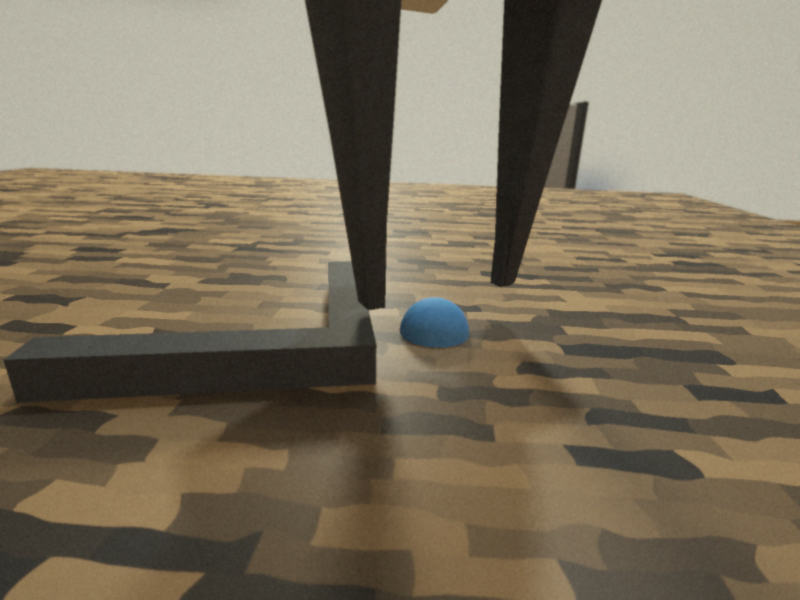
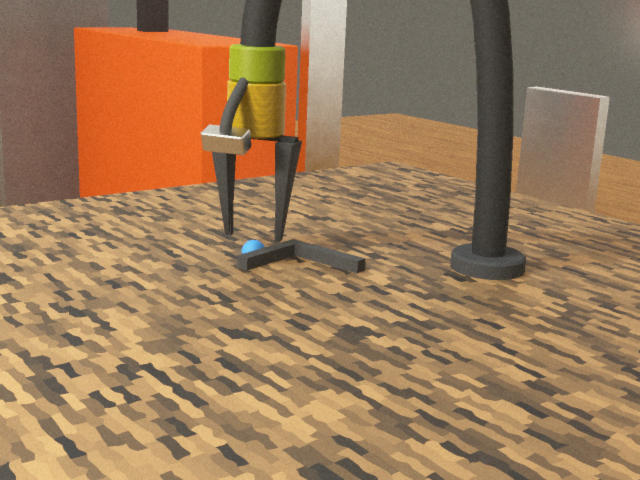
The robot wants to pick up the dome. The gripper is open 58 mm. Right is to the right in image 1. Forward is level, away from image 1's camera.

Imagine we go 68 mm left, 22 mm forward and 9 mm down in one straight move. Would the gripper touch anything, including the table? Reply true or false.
true
